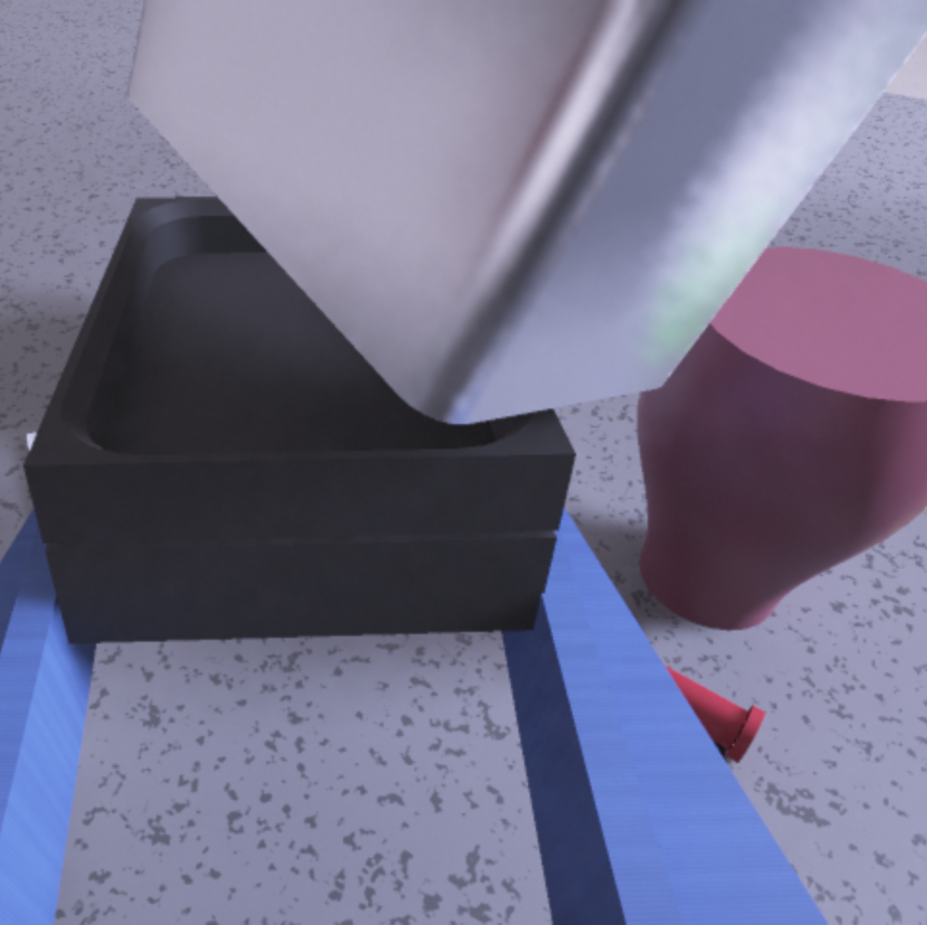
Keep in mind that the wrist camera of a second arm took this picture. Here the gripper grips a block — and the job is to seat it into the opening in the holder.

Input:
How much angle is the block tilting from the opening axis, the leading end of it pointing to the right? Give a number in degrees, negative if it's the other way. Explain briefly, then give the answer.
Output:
Leading end at (382, 227)
20 mm back along its center line: (465, 30)
If it were straight, that would be at (393, 13)
The difference has a component of 72.6 px to the right
At about 10.98 px/mm, that's 72.6 / 10.98 = 6.6 mm
Its back end leans asin(6.6 / 20) = 19° that way, so its leading end points to the left
Final answer: -19
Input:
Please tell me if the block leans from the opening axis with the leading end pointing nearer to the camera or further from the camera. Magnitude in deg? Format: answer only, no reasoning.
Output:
Further, 4°
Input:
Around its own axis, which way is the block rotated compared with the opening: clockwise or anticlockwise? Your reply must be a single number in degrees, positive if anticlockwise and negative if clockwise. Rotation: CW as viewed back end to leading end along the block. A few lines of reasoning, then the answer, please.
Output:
Across its leading end, its midline runs from (248, 101) to (572, 405)
Matched to the opening, that would run from (364, 130) to (414, 389)
So it's rolled about 33° anticlockwise
Final answer: 33
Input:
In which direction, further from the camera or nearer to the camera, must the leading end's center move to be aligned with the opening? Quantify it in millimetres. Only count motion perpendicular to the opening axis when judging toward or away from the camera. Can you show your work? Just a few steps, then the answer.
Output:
Leading end at (382, 227), opening at (295, 290)
Gap along the axis ≈ 12.0 mm
Pushed straight in, it lands at (377, 330)
Its miss has a component of 38.6 px nearer to the camera
Scale that way ≈ 3.66 px/mm
Offset = 38.6 / 3.66 = 10.5 mm
Final answer: Further, 10.5 mm
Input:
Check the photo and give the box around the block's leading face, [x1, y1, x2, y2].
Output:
[113, 83, 677, 431]
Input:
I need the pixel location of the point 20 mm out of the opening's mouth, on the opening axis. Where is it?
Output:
(293, 121)
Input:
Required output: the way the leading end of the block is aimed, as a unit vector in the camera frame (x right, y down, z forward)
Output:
[-0.33, 0.72, 0.61]
